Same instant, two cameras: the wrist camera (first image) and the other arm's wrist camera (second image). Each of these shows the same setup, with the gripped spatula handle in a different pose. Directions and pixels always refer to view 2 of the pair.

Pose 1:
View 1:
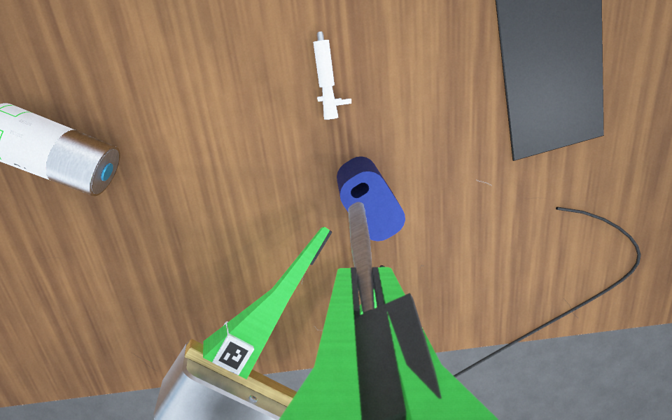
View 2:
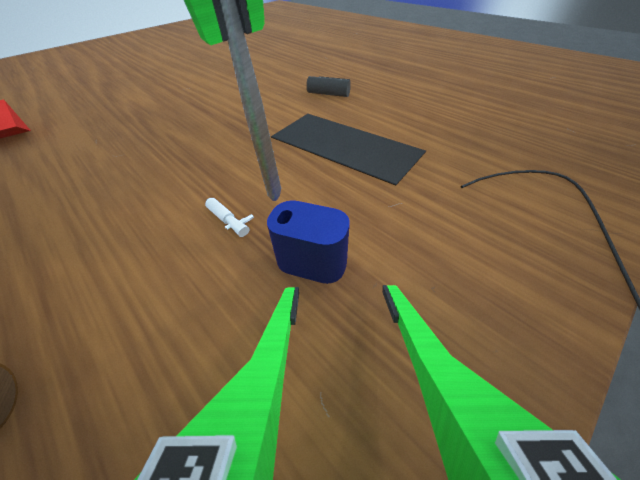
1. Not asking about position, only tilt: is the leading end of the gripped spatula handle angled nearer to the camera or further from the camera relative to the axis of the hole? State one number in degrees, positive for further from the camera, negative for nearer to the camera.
3
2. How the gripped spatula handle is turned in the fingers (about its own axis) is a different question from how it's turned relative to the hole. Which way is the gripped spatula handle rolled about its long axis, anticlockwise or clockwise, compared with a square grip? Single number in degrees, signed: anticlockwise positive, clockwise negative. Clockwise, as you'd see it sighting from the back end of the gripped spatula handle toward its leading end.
27
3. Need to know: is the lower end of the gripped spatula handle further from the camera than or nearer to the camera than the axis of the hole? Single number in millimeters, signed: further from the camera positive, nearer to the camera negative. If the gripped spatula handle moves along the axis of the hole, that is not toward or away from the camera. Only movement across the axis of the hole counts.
-4
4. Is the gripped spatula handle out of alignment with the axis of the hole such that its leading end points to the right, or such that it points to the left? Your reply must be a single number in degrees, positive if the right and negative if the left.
2
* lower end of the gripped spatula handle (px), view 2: (275, 197)

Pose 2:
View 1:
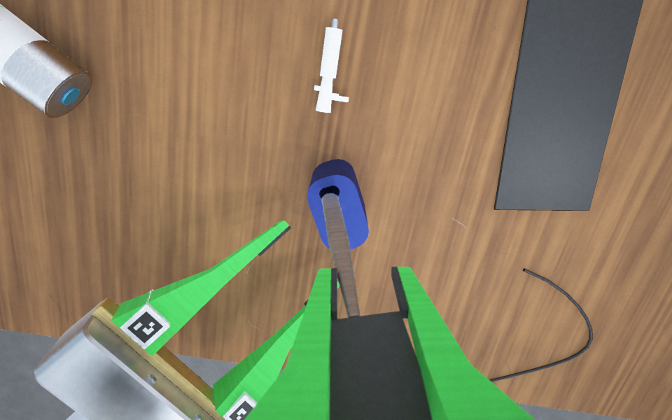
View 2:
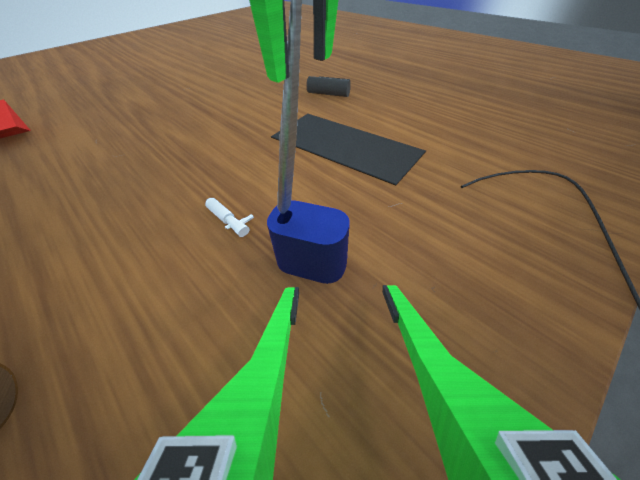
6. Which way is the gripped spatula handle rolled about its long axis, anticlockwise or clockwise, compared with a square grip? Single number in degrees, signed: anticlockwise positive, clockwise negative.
2
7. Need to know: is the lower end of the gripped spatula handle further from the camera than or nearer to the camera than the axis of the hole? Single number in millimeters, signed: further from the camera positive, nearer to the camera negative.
0
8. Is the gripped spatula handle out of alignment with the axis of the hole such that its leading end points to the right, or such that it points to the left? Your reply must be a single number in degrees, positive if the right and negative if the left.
-10
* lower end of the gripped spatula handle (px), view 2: (283, 210)

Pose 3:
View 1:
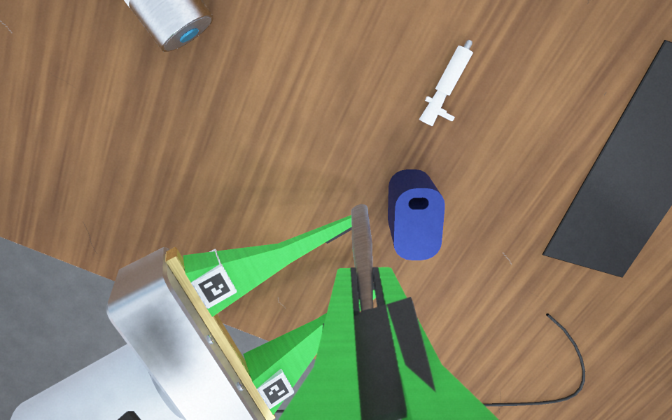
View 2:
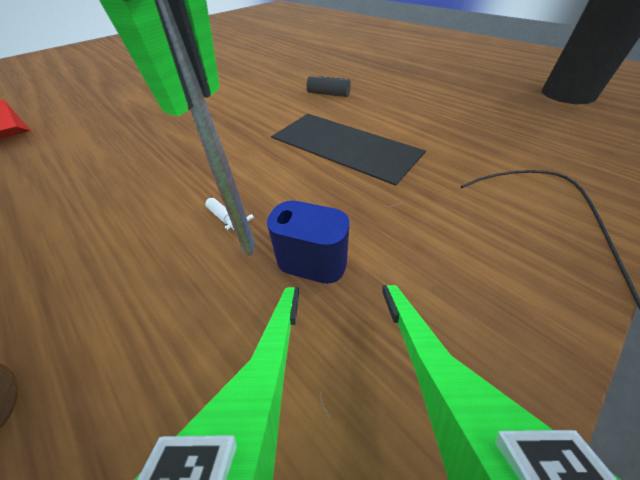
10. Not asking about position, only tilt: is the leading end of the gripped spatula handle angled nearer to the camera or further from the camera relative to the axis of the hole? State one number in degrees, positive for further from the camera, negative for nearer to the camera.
0
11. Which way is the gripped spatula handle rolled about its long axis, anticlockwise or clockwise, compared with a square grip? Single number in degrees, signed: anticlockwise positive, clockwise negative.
20
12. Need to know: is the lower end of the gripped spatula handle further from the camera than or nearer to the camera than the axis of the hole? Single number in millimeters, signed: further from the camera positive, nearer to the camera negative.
-26
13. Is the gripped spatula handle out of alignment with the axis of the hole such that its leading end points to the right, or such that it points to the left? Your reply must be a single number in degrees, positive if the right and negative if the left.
0
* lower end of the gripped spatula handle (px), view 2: (250, 251)

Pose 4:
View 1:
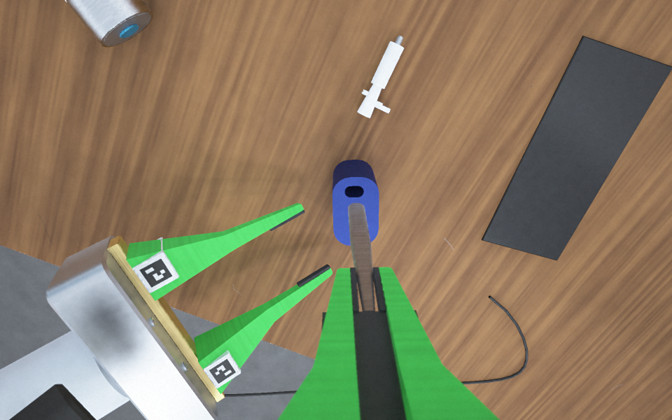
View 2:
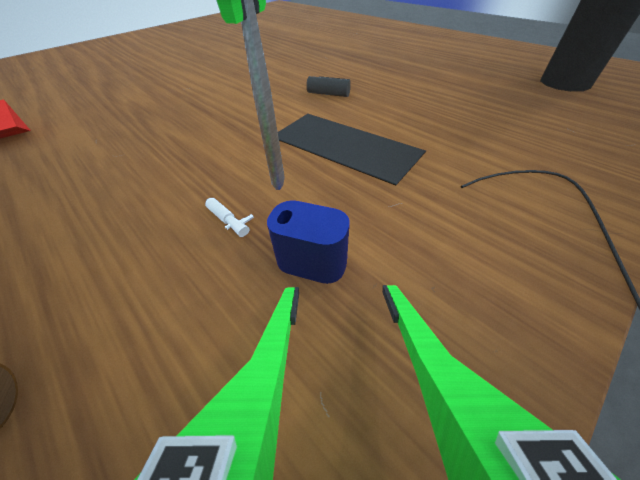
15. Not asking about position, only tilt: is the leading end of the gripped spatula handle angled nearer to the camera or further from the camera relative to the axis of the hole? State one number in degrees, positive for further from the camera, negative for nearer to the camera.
0
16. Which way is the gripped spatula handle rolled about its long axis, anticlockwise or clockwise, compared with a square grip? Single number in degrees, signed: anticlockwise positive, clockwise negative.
0
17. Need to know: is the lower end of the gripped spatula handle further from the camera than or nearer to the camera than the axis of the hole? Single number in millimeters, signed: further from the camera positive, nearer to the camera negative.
0
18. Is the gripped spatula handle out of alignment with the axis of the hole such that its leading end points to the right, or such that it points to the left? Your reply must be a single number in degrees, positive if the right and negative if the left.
0
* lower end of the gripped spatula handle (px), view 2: (279, 186)

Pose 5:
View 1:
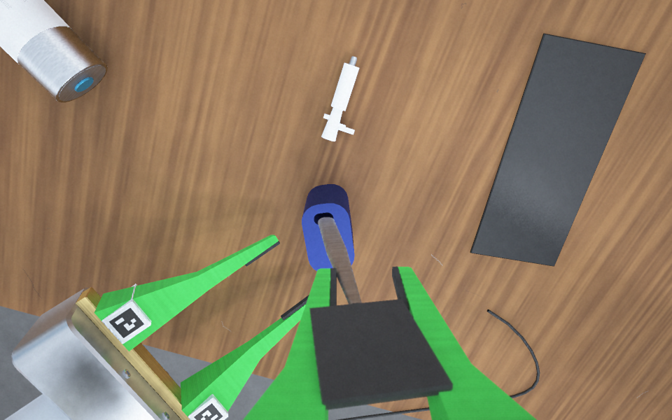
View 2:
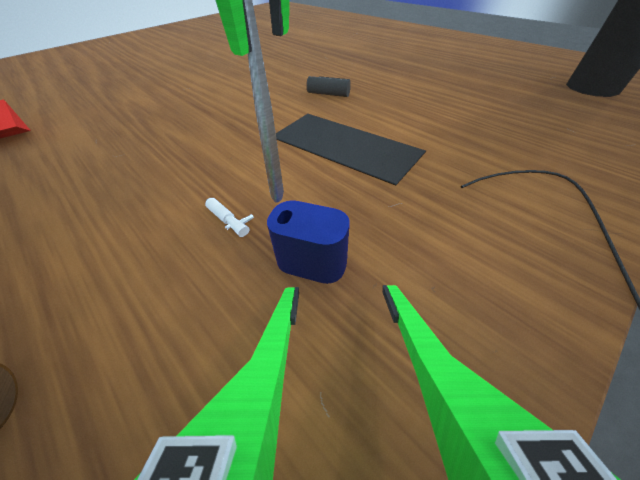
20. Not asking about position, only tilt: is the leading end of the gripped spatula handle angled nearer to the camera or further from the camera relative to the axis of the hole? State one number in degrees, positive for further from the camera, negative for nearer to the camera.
-9
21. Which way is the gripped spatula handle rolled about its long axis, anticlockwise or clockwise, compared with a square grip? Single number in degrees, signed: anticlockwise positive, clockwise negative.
0
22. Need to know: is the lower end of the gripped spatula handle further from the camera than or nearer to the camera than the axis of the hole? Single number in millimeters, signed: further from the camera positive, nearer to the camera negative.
3
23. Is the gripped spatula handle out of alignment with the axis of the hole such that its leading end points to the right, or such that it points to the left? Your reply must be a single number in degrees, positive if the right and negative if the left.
-2
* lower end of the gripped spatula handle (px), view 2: (278, 200)

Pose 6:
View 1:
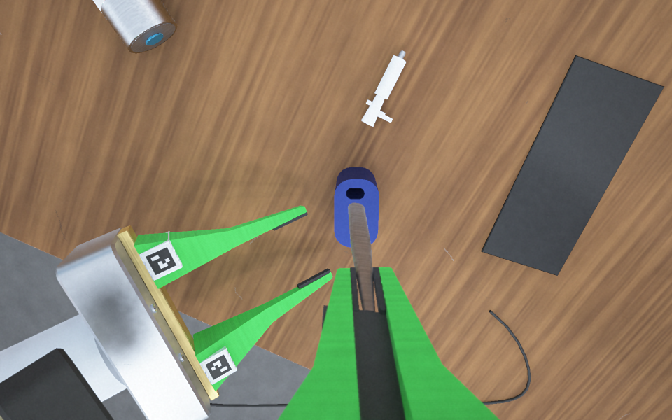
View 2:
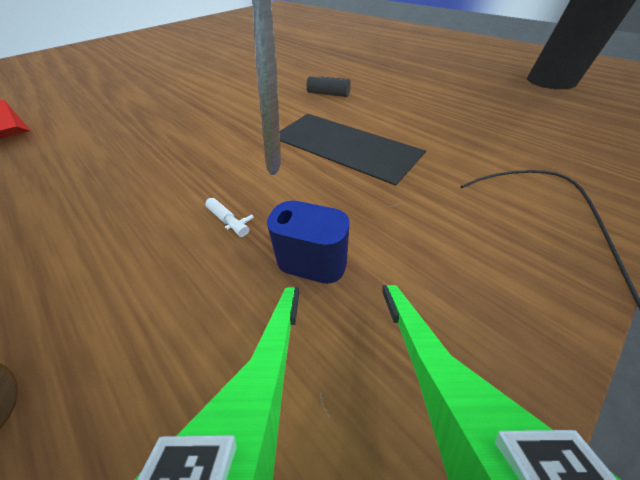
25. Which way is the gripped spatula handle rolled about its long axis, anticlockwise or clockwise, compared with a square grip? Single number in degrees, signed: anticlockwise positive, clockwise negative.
-11
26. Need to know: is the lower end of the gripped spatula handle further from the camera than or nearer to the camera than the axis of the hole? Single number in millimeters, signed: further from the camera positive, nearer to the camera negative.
1
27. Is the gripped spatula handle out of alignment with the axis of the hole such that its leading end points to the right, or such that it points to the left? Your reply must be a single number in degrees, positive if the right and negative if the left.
-6
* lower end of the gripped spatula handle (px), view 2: (274, 172)
